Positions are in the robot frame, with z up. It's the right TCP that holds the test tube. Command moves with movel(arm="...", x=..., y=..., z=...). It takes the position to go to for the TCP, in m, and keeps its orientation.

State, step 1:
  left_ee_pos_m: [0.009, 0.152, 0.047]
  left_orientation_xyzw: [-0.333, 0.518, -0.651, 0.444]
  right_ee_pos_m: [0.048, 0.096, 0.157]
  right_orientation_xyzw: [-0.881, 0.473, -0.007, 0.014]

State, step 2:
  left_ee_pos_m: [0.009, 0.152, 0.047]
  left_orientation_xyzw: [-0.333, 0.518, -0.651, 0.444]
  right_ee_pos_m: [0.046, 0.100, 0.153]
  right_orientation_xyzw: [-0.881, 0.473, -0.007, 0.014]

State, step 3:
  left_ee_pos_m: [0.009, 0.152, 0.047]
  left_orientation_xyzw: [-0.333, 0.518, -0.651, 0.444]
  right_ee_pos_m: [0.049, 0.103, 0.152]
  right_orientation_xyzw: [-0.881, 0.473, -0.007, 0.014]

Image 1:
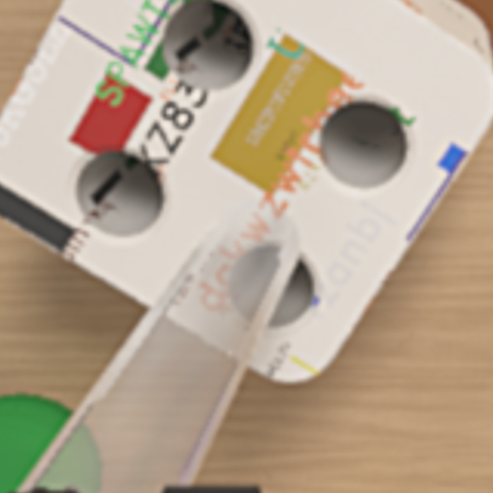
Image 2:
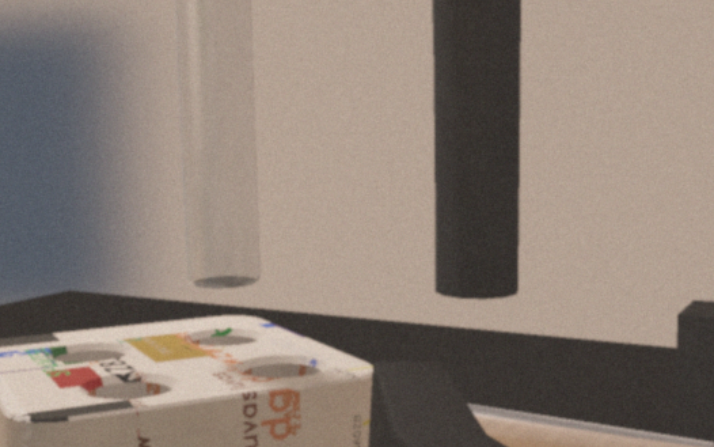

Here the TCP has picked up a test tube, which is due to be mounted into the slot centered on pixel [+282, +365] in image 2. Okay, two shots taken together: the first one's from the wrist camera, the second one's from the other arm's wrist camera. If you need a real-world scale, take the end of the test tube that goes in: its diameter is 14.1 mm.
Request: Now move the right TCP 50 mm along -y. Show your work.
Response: Now at [0.049, 0.103, 0.152]
Move by [0.000, -0.050, 0.000]
x: 0.049 + 0.000 = 0.049
y: 0.103 - 0.050 = 0.053
z: 0.152 + 0.000 = 0.152
Answer: movel(arm="right", x=0.049, y=0.053, z=0.152)
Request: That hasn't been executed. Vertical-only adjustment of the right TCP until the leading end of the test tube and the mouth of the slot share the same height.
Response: movel(arm="right", x=0.049, y=0.103, z=0.137)
